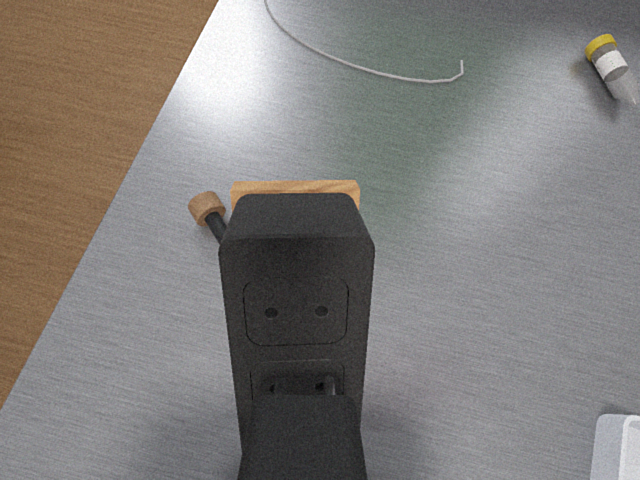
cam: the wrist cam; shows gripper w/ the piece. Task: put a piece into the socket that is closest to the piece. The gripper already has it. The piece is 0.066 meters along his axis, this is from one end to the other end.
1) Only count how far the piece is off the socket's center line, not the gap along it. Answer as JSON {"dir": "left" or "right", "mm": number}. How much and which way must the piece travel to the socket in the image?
{"dir": "left", "mm": 2.9}

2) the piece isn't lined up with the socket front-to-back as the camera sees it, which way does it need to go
back, away from the camera

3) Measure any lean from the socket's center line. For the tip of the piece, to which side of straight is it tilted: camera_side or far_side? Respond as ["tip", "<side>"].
["tip", "far_side"]

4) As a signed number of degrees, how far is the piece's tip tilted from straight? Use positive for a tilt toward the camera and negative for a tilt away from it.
-4°

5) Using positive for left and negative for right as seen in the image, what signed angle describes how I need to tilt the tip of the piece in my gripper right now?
3°

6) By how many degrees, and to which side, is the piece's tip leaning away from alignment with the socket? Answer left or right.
3 degrees, right

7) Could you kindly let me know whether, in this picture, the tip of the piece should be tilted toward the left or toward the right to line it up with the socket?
The tip should be tilted toward the left.
